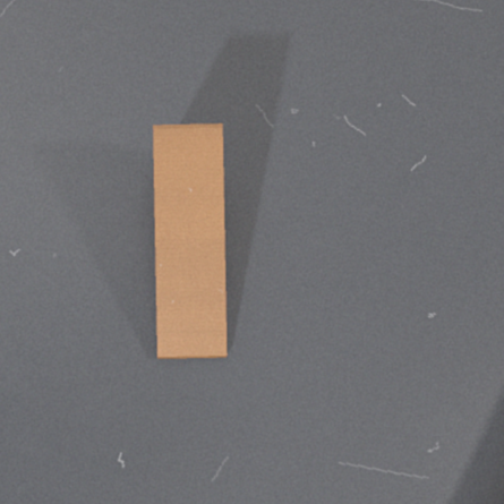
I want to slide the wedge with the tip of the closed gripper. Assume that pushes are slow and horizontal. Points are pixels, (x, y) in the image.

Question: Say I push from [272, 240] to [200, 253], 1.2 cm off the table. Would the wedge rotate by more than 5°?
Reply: Yes
